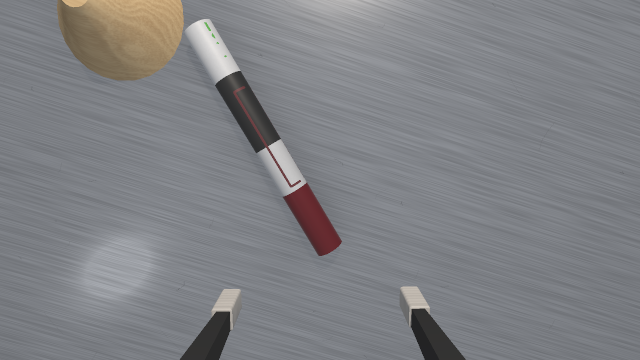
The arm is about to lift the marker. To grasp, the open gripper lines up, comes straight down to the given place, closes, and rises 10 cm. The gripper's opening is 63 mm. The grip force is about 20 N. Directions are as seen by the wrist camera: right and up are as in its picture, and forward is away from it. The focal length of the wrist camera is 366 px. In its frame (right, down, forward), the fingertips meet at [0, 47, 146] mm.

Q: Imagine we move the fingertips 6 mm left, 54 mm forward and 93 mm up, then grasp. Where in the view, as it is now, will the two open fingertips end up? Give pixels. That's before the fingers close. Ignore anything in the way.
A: [252, 97] and [367, 96]

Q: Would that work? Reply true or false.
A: false
